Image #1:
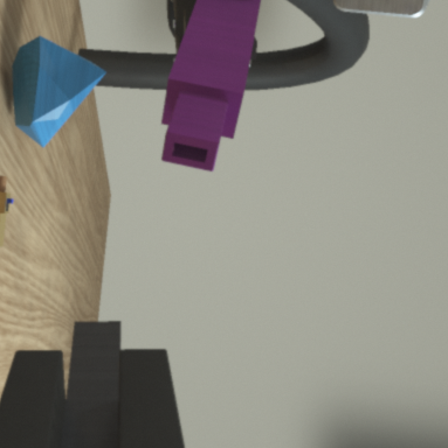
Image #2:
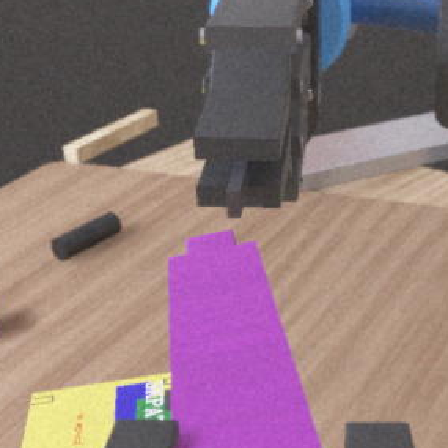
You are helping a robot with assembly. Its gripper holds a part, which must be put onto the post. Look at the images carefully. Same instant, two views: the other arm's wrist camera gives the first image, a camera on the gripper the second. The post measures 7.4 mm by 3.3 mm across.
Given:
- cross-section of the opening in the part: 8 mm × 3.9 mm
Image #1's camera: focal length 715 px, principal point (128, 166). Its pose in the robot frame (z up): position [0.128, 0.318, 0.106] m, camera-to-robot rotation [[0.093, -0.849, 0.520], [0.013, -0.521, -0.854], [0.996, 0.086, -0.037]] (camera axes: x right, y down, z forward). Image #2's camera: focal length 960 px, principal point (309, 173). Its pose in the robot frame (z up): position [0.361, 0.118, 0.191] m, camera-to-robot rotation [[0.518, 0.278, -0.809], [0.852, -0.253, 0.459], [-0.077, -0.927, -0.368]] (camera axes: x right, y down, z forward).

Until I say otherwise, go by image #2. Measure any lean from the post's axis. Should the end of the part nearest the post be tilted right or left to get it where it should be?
right
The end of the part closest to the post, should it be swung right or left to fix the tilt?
It should be swung right.
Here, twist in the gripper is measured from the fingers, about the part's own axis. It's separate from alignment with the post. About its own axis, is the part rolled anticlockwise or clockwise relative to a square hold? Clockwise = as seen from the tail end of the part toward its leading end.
Anticlockwise
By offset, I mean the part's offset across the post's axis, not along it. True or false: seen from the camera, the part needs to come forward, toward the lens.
False
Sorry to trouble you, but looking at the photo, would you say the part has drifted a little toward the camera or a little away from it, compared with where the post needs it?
toward
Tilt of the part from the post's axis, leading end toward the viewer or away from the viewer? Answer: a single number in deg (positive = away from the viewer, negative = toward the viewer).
16
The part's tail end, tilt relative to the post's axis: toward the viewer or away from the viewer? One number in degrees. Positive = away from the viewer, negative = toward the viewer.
-16
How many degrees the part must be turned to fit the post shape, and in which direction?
8° clockwise
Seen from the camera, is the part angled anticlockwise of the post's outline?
Yes
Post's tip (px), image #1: (98, 329)
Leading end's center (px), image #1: (189, 152)
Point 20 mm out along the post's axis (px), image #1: (101, 263)
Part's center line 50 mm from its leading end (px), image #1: (215, 55)
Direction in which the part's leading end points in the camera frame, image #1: [-0.22, 0.57, -0.79]
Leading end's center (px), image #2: (215, 266)
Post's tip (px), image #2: (233, 205)
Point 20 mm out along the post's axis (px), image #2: (222, 246)
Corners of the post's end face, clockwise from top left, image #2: (226, 191), (239, 191), (240, 218), (227, 218)
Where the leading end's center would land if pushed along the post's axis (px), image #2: (251, 132)
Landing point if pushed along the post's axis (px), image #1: (220, 301)
